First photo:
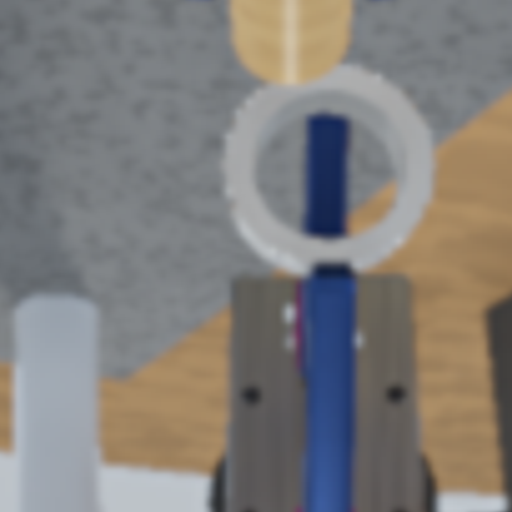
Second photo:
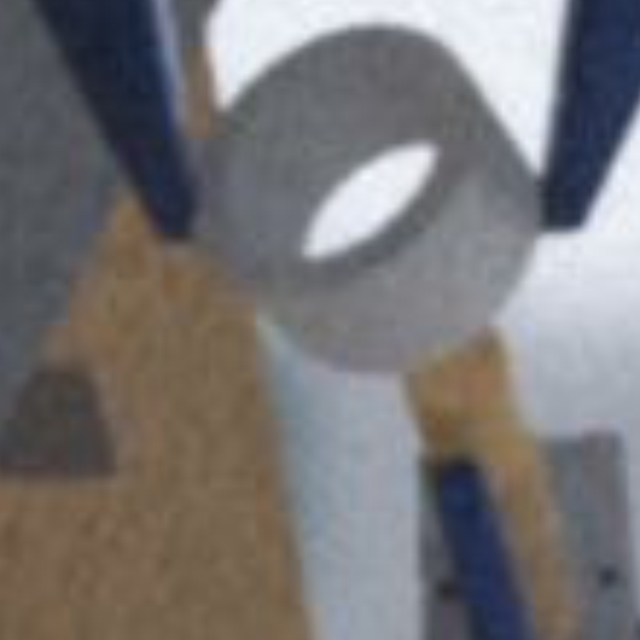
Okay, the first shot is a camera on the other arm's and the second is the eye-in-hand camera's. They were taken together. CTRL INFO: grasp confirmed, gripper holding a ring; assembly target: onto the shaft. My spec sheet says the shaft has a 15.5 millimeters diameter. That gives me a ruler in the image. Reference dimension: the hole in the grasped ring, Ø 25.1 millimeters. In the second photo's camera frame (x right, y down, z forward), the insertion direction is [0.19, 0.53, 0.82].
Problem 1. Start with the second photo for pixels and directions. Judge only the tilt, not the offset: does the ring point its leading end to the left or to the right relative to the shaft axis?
Right
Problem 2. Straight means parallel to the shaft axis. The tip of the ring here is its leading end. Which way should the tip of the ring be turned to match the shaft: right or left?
Left
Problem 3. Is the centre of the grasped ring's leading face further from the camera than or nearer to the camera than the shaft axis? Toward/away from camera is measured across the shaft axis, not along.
Nearer
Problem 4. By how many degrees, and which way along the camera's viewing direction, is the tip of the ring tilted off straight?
4° toward the camera
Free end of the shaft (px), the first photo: (291, 34)
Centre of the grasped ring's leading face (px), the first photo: (329, 164)
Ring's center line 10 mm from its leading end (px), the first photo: (327, 174)
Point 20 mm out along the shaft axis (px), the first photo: (291, 103)
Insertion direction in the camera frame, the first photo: [0.00, -0.54, -0.84]
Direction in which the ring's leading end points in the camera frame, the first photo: [0.02, -0.30, -0.95]
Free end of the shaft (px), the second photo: (452, 362)
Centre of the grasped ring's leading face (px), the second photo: (402, 240)
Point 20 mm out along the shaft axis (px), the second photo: (430, 289)
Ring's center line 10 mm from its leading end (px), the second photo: (363, 194)
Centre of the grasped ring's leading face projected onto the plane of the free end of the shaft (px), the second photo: (453, 402)
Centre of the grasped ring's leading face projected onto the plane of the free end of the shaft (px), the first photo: (337, 34)
